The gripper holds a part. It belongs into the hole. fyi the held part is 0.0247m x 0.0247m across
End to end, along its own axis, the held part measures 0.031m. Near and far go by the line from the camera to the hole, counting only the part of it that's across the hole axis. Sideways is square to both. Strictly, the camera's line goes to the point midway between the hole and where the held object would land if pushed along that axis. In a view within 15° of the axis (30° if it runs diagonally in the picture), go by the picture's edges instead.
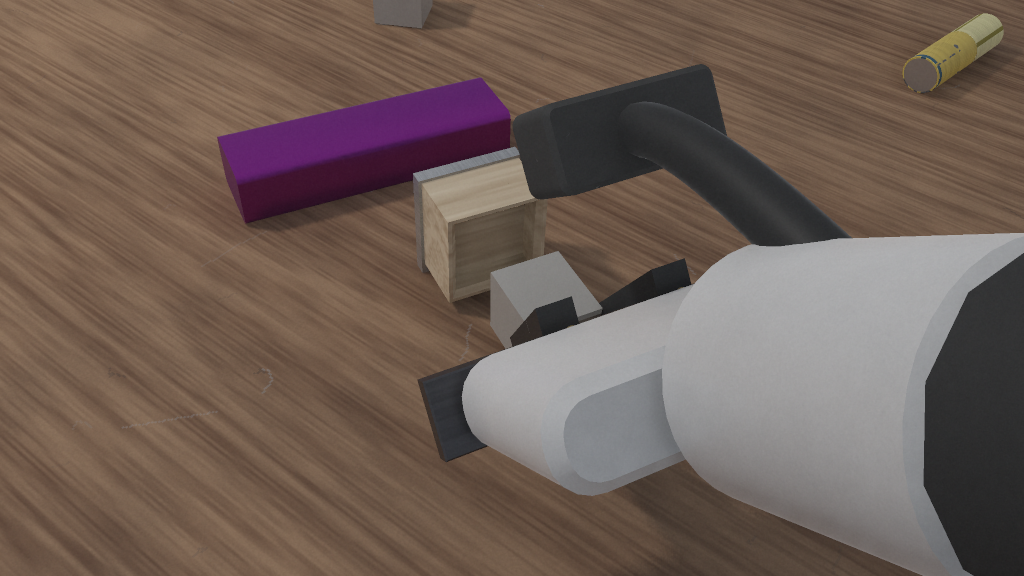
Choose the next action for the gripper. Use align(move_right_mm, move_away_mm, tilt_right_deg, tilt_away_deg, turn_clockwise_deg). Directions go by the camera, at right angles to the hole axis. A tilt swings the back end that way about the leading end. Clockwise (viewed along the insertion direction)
align(0.4, -0.8, 0, 0, 1)

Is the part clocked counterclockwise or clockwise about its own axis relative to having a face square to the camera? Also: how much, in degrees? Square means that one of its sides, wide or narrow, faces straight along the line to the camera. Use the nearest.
Clockwise, 26.0°

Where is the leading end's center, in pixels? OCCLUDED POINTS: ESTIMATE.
(522, 286)

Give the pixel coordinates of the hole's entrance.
(497, 249)

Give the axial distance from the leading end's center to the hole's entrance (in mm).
19.5 mm

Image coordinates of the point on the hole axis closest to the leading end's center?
(522, 284)

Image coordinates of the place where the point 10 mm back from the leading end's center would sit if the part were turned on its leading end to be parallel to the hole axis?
(536, 306)

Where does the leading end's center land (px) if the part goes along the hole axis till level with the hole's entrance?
(497, 251)
